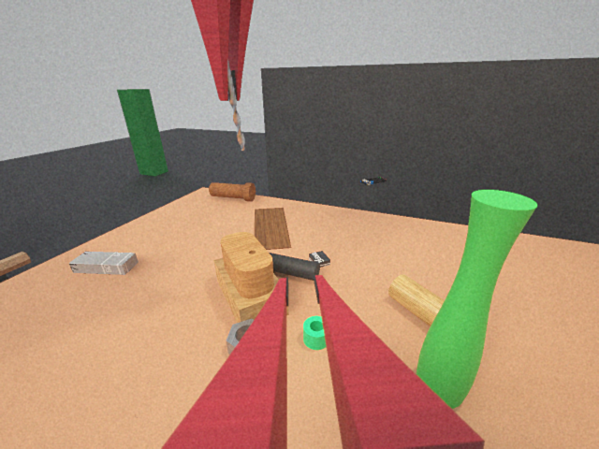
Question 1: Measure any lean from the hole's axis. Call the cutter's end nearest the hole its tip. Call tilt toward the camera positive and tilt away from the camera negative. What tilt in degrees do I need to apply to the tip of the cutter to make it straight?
+6°
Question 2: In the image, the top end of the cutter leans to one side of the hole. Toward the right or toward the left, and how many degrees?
Toward the left, 6°
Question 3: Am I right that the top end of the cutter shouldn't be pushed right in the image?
No
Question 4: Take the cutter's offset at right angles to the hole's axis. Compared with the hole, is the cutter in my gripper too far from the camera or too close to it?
It's too close to the camera.
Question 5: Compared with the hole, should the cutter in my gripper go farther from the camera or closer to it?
It should go farther from the camera.
